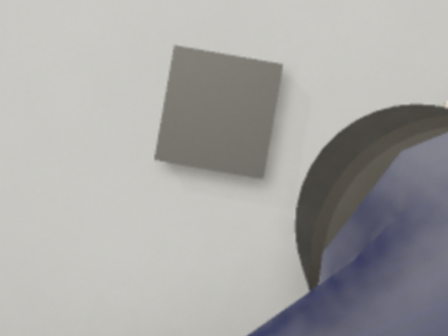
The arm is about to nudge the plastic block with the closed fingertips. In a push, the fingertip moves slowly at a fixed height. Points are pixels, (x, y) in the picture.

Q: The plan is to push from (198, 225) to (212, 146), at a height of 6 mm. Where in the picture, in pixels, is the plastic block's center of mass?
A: (219, 110)

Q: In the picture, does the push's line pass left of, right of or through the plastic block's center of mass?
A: Through it

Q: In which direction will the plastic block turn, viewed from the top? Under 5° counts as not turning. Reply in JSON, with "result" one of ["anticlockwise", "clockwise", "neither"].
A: {"result": "neither"}
